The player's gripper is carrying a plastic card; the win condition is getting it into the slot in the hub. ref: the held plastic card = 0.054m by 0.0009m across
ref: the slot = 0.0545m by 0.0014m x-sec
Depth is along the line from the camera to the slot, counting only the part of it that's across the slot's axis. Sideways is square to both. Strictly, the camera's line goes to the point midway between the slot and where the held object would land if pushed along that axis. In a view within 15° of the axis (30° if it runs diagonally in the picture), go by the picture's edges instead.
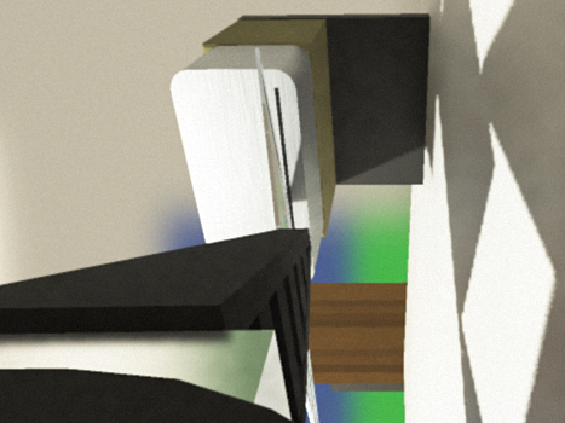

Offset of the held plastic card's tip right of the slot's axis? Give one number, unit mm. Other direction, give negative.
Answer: -8
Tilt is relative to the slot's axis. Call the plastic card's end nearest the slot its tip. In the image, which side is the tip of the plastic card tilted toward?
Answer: Left
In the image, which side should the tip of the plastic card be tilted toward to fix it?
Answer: Right
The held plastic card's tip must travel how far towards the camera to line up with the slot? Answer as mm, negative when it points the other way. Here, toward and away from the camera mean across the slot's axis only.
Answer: -13
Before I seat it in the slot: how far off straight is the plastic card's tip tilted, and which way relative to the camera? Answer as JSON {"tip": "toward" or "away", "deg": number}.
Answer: {"tip": "toward", "deg": 11}
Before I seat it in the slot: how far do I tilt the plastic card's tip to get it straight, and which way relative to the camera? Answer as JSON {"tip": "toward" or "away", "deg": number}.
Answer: {"tip": "away", "deg": 11}
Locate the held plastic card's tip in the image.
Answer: [274, 136]
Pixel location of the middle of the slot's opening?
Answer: [286, 175]
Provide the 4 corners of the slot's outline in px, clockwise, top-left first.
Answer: [274, 90], [279, 90], [297, 246], [293, 246]
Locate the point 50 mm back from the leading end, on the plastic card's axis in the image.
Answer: [291, 268]
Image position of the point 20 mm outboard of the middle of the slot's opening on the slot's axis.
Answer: [276, 202]
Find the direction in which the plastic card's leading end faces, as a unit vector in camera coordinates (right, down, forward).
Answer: [-0.19, -0.80, 0.57]
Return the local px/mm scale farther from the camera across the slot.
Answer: 2.8
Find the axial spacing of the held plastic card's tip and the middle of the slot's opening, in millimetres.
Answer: 9 mm
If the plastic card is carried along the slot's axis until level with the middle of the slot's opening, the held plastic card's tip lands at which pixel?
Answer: [279, 126]
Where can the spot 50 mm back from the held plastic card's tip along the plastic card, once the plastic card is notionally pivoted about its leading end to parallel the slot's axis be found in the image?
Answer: [233, 214]
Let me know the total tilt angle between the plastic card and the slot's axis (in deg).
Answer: 23 degrees
